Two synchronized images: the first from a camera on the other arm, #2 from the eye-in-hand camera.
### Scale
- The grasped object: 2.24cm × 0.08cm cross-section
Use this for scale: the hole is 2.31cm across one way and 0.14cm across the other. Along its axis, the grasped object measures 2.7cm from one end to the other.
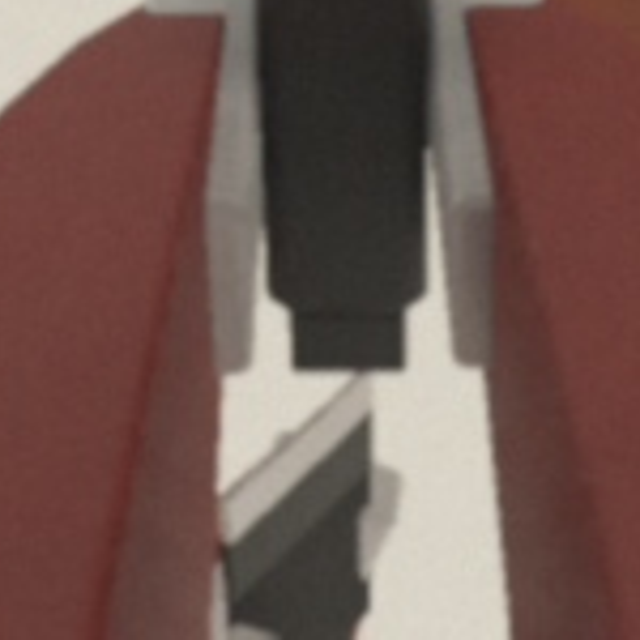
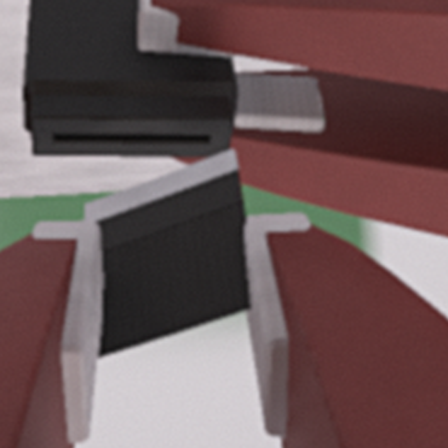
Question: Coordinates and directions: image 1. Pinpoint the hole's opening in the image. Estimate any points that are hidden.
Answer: (353,273)

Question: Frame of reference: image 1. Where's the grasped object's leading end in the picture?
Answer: (301,430)

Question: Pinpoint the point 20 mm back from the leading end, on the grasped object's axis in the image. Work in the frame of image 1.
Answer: (304,619)

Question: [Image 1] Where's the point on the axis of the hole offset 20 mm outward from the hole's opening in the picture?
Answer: (357,479)

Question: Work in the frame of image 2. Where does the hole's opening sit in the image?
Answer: (131,139)

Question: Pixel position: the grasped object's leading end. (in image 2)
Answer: (158,179)

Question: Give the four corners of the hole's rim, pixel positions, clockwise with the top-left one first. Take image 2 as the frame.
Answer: (53,134), (209,135), (208,142), (53,141)

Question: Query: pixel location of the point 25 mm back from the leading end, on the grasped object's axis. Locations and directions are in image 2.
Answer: (171,321)

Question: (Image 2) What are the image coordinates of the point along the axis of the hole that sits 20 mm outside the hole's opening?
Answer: (137,238)

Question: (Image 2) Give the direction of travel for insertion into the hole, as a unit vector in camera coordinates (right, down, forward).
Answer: [-0.04, -0.56, 0.83]

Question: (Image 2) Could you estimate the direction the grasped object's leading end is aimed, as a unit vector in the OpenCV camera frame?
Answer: [-0.04, -0.54, 0.84]

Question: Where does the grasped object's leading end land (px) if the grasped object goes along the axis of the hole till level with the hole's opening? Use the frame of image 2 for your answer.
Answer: (154,117)

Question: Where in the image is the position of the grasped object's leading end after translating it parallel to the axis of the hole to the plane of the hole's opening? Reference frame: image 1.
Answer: (296,293)

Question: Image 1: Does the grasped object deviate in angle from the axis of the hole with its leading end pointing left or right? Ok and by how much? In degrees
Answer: Right, 1°

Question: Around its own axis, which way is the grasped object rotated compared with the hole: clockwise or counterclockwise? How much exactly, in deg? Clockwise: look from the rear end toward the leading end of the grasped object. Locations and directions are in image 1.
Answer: Counterclockwise, 28°

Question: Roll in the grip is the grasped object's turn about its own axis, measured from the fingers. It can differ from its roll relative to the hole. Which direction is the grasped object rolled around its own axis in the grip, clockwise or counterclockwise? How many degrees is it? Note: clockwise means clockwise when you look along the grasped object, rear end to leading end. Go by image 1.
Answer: Counterclockwise, 23°

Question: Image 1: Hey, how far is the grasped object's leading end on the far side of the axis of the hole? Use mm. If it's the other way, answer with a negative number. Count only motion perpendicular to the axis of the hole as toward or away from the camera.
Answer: -2.9

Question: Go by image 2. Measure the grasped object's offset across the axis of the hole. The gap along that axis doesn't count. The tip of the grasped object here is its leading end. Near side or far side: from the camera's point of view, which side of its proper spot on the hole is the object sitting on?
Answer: Near side
